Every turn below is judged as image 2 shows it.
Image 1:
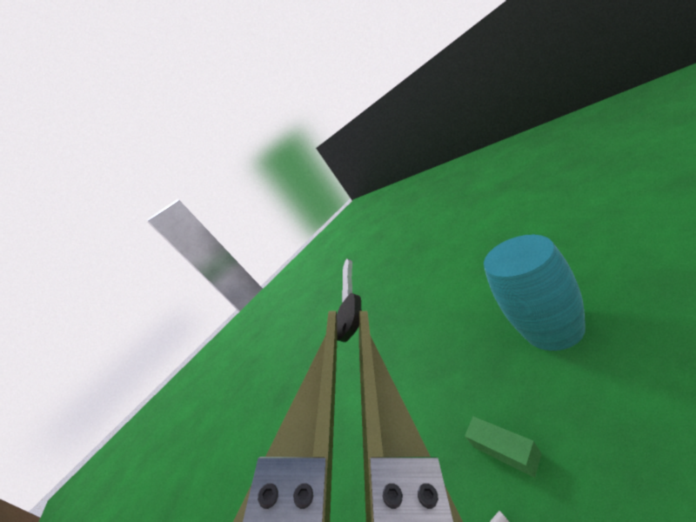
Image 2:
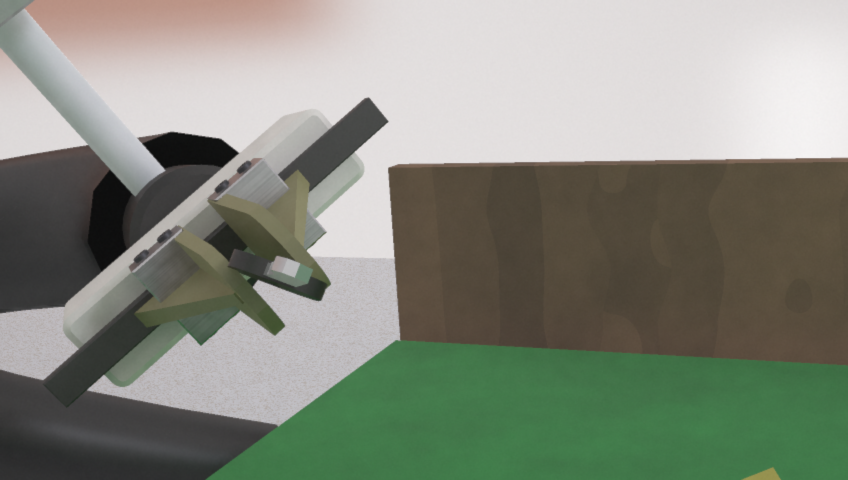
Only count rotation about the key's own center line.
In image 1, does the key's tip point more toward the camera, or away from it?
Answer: away

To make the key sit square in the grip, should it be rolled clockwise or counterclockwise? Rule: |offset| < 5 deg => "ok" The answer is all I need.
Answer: clockwise
